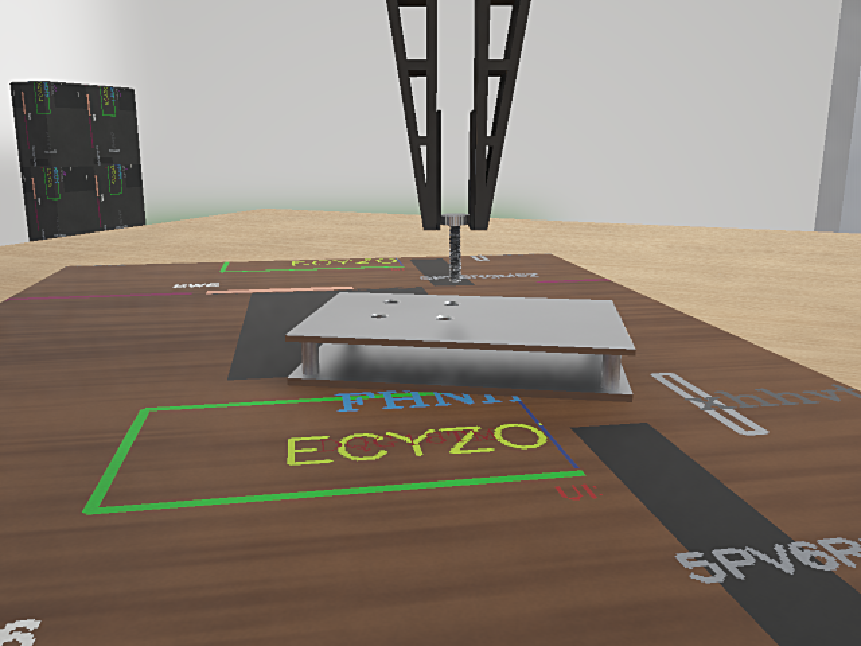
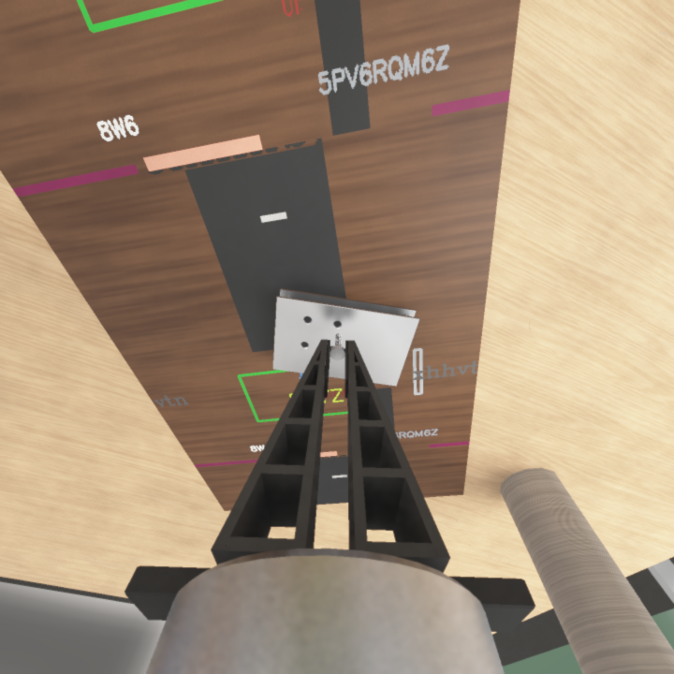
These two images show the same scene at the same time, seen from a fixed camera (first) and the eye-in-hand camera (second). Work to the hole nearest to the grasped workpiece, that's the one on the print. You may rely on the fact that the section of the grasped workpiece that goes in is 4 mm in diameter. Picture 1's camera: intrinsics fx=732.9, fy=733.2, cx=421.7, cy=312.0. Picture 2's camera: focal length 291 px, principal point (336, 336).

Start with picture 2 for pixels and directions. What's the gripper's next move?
Move the grasped workpiece 1.1 mm to the left and 3.6 mm nearer to the camera. Then guide it straight in.
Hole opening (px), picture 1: (451, 303)
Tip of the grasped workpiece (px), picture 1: (455, 280)
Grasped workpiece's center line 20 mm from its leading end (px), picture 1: (454, 220)
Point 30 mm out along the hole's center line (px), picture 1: (452, 214)
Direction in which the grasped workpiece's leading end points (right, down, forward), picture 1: [0.02, 0.97, 0.24]
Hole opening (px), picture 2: (337, 324)
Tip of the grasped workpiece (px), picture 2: (338, 335)
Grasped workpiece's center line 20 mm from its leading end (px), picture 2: (337, 352)
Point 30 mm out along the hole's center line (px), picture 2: (336, 348)
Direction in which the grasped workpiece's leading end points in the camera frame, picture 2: [0.04, -0.53, 0.85]
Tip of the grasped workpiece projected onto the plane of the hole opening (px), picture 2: (338, 329)
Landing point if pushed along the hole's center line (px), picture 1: (455, 305)
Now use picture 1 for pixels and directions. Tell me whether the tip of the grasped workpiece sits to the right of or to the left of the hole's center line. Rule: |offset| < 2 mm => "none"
none
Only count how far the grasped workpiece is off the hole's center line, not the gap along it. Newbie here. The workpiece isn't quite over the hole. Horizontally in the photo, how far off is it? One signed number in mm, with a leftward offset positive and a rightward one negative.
-1.1 mm
